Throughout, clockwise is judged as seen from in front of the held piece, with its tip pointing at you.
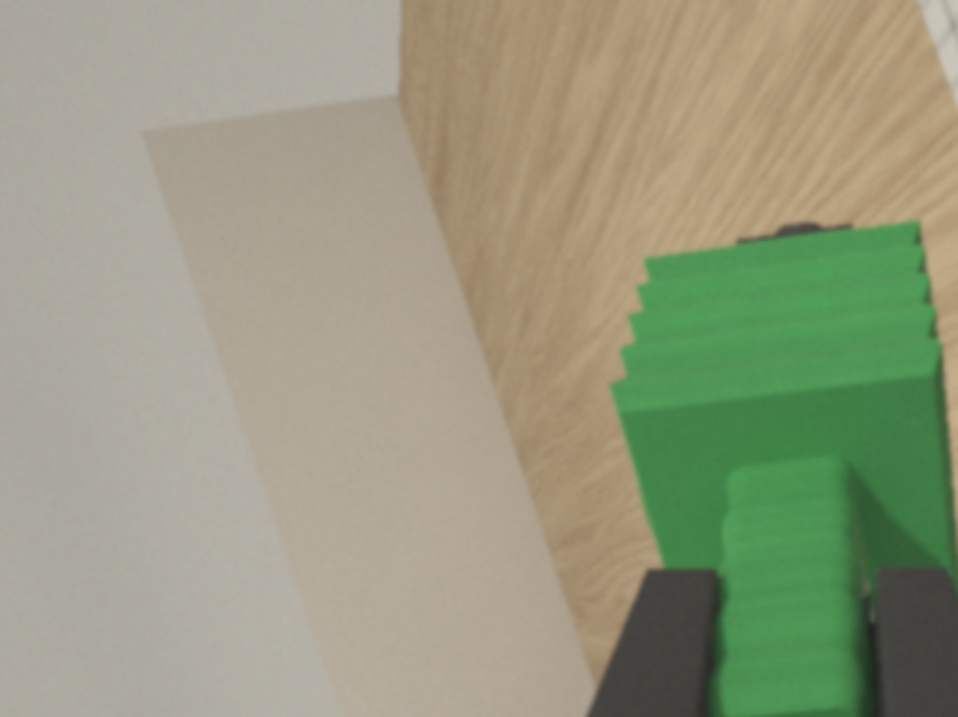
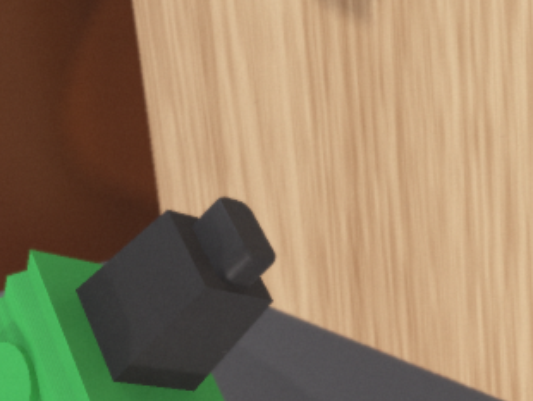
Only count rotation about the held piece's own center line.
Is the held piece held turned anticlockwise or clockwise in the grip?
clockwise
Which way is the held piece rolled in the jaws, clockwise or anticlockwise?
clockwise
